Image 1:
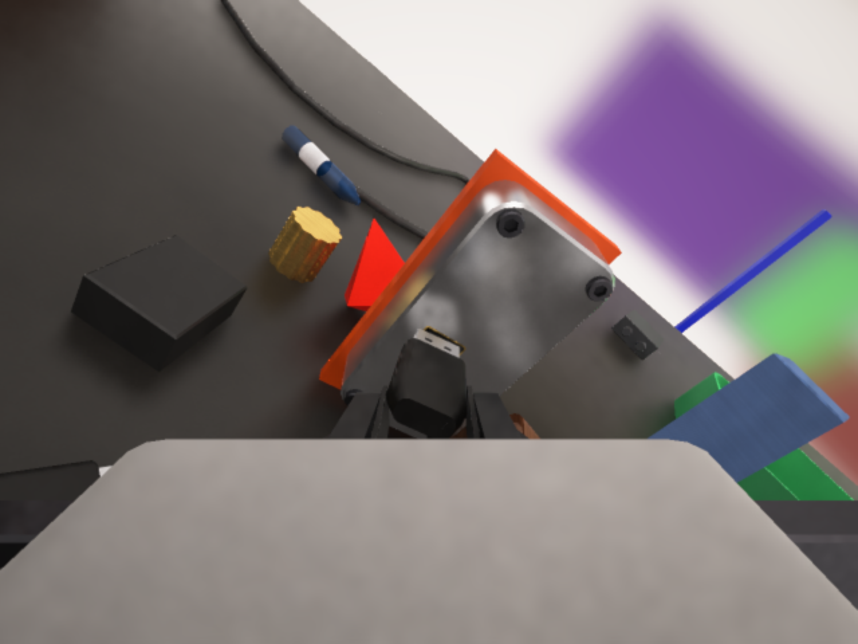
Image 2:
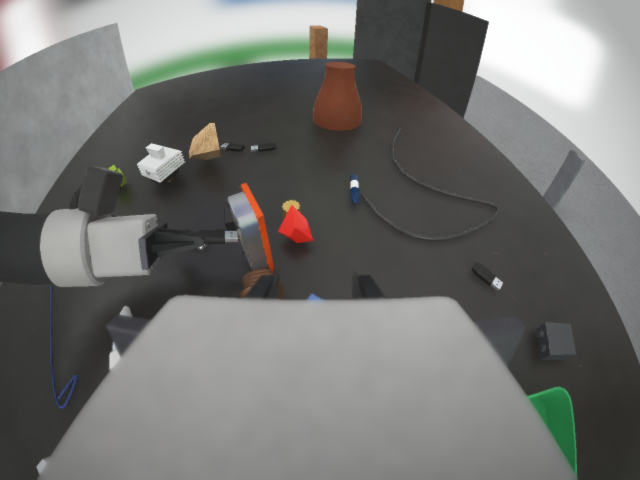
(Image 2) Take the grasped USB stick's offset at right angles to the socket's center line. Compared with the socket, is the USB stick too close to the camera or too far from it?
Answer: Too far
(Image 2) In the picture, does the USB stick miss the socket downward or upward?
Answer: It misses upward in the picture.
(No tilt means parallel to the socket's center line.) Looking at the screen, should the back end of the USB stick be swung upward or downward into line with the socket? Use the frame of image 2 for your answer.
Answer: downward
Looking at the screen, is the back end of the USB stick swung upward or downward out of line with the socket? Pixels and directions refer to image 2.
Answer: upward
